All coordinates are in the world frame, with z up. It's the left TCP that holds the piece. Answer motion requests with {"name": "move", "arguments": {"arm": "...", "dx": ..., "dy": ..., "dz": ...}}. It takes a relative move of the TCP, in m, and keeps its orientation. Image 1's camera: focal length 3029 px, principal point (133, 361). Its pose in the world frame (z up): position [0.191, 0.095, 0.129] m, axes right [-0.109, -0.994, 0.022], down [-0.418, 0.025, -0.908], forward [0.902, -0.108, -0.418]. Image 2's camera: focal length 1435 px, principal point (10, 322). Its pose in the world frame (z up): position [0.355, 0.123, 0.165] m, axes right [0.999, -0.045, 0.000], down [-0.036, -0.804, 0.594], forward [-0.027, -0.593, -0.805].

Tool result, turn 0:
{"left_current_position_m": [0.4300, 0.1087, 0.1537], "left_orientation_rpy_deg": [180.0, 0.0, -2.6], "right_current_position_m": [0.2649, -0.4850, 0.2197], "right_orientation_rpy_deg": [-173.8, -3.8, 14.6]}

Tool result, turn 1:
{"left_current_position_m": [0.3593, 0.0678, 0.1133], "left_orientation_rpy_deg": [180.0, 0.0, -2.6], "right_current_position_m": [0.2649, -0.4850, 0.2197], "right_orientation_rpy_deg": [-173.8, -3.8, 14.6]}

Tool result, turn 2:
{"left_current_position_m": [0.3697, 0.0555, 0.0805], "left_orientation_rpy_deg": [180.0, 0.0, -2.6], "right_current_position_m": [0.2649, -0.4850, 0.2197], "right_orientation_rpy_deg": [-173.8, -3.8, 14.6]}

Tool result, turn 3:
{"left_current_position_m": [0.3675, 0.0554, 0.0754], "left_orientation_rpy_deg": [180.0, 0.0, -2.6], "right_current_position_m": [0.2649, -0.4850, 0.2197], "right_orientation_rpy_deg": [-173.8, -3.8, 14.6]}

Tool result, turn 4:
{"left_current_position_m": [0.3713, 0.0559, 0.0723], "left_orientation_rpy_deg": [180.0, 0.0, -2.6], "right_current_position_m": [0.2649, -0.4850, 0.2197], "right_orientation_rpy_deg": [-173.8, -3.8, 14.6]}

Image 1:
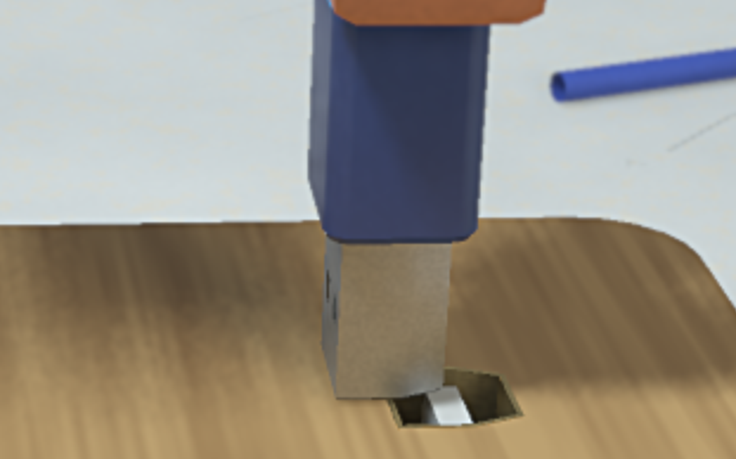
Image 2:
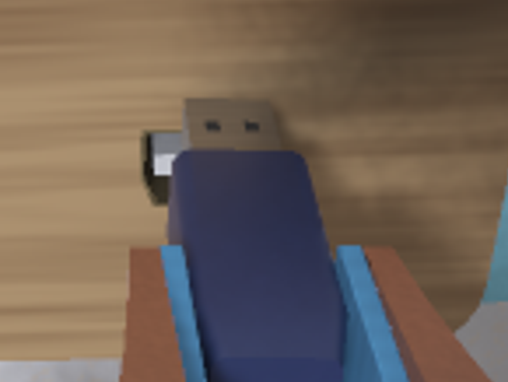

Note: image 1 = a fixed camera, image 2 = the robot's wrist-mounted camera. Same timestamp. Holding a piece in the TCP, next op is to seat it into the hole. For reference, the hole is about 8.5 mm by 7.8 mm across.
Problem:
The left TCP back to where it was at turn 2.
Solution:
{"name": "move", "arguments": {"arm": "left", "dx": -0.0016, "dy": -0.0004, "dz": 0.0082}}

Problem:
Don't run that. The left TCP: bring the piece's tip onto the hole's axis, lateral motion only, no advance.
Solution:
{"name": "move", "arguments": {"arm": "left", "dx": -0.0032, "dy": -0.0040, "dz": 0.0000}}
